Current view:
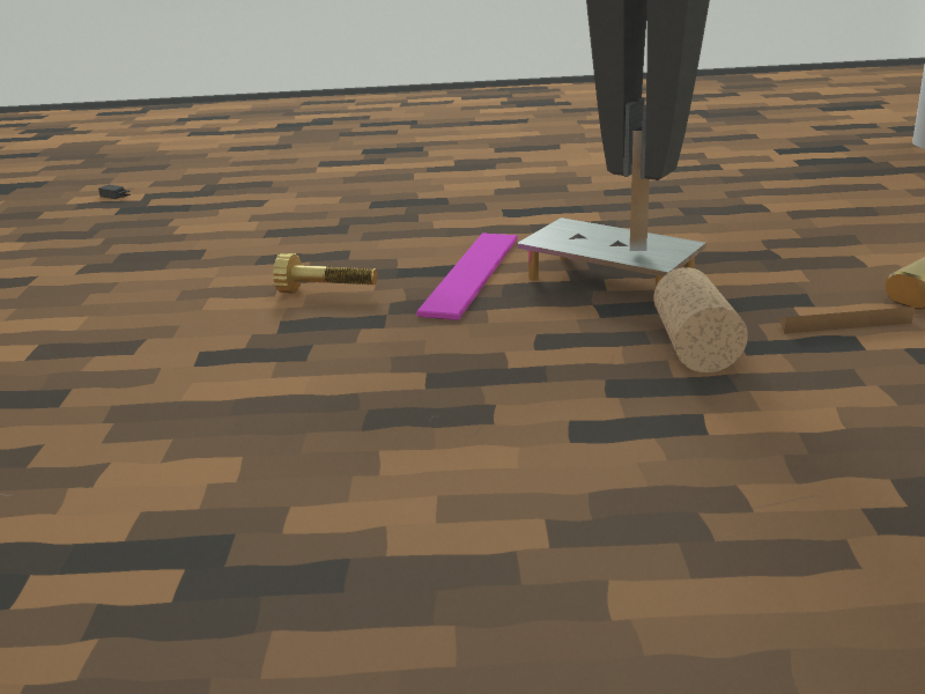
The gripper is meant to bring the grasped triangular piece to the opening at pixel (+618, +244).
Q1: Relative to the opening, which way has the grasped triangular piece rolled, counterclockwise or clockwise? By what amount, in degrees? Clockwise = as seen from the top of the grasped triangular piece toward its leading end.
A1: Unclear from this view: probably between 15° clockwise and 16° counterclockwise. A closer look or another angle would help.
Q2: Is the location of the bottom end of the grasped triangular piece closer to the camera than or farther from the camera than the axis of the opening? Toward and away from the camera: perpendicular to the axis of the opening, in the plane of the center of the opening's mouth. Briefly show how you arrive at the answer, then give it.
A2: Leading end at (637, 249), opening at (618, 244)
Gap along the axis ≈ 2.4 mm
Pushed straight in, it lands at (637, 254)
Its miss has a component of 10.0 px closer to the camera
Scale that way ≈ 0.78 px/mm
Offset = 10.0 / 0.78 = 12.8 mm
Final answer: closer
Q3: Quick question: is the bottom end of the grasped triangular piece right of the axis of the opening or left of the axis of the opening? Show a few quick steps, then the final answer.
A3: Leading end at (637, 249), opening at (618, 244)
Gap along the axis ≈ 2.4 mm
Pushed straight in, it lands at (637, 254)
Its miss has a component of 19.4 px right
Scale that way ≈ 2.2 px/mm
Offset = 19.4 / 2.2 = 8.8 mm
Final answer: right
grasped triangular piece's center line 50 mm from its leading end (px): (641, 139)
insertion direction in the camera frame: [0.05, 0.89, 0.45]
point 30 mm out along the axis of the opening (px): (620, 181)
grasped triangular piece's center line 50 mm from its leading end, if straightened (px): (641, 139)
